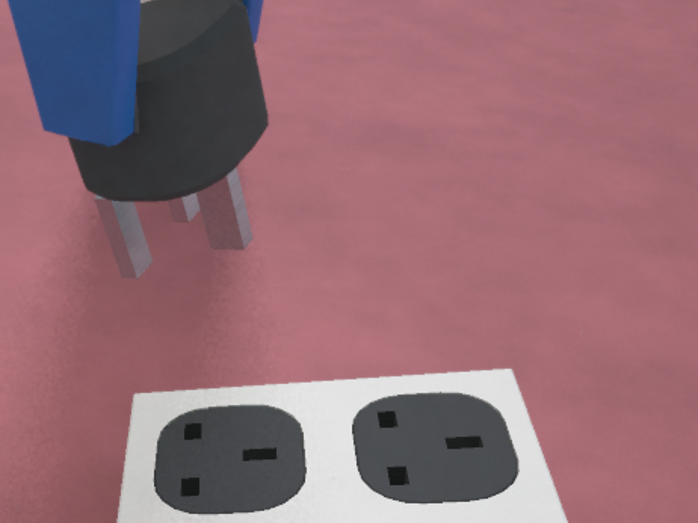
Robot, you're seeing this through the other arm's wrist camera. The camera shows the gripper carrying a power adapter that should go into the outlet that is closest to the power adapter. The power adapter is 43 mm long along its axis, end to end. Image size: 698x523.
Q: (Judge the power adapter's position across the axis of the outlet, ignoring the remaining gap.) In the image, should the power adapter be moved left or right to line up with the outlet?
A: Right
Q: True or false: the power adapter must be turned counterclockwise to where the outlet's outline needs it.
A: True
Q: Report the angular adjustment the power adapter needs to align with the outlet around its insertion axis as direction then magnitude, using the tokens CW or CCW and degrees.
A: CCW 28
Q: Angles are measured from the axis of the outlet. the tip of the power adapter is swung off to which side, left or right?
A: right
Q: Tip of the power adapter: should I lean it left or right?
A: Left.
